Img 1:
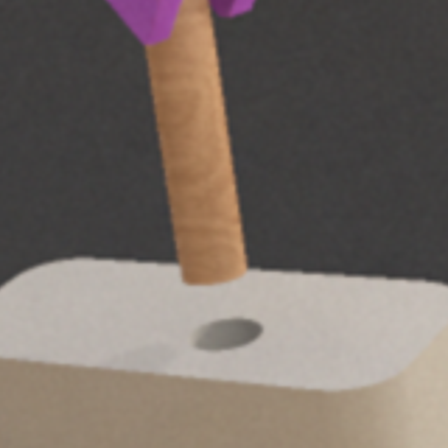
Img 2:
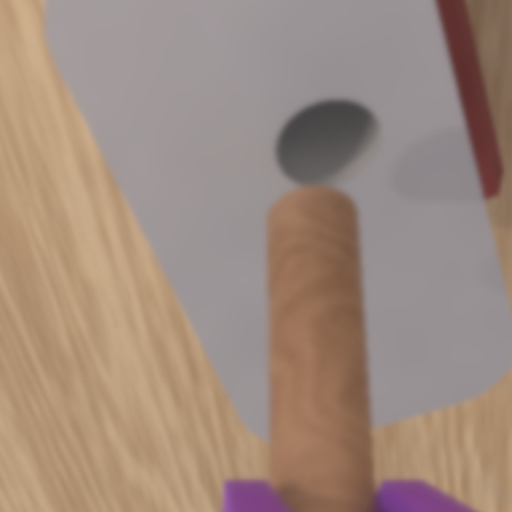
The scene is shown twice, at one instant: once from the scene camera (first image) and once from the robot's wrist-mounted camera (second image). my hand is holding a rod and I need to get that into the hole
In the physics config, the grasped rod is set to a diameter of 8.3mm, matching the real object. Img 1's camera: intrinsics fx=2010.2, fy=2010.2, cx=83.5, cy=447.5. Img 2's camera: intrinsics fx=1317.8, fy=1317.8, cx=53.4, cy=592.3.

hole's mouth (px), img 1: [225, 334]
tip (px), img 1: [214, 275]
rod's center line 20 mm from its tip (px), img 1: [191, 120]
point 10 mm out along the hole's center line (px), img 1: [213, 261]
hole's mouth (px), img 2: [328, 145]
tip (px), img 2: [312, 220]
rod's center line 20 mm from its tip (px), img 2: [318, 394]
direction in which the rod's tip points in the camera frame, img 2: [0.07, -0.87, 0.49]
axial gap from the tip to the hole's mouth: 7 mm
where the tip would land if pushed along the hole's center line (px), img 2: [304, 173]
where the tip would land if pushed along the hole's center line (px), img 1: [221, 323]

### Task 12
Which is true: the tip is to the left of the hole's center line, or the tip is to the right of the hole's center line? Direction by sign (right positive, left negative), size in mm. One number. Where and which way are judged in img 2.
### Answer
-3

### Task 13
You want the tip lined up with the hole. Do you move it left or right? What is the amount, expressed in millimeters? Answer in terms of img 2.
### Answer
3 mm right

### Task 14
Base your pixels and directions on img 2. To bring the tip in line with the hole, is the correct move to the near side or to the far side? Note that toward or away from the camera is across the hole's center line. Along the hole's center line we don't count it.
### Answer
near side

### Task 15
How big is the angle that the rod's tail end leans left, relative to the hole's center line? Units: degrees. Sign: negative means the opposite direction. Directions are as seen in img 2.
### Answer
+5.2

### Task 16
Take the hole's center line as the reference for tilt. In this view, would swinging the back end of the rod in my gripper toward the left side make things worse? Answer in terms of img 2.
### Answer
Yes

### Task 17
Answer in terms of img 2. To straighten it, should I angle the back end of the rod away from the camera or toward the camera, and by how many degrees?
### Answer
Toward the camera, 3.7 degrees

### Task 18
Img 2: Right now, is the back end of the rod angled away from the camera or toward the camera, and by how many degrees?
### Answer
Away from the camera, 3.7 degrees
